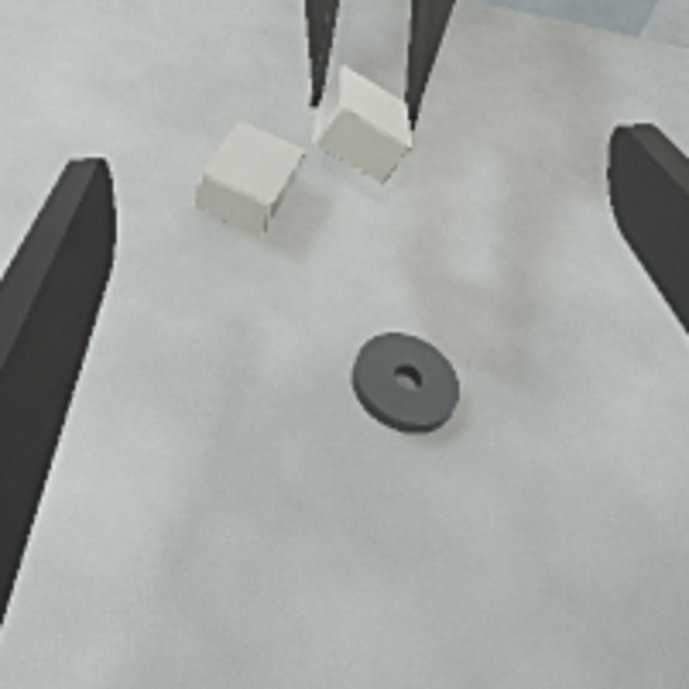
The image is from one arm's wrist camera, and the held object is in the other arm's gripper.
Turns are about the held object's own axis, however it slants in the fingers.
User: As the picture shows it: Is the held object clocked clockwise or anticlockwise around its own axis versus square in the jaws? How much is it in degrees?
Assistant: 18.9° clockwise
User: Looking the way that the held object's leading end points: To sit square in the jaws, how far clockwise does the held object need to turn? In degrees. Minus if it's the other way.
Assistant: 18.9
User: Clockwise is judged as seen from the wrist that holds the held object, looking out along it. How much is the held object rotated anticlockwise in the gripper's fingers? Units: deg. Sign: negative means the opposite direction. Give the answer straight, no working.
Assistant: 18.9
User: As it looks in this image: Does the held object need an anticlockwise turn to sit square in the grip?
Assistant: yes
